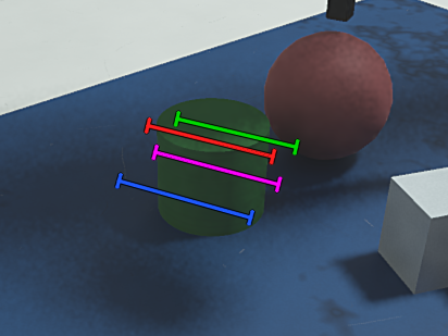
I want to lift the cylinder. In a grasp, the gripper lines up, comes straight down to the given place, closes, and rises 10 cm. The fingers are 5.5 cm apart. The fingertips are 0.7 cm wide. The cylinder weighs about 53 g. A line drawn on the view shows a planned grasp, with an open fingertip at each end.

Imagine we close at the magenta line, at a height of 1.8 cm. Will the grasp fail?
No
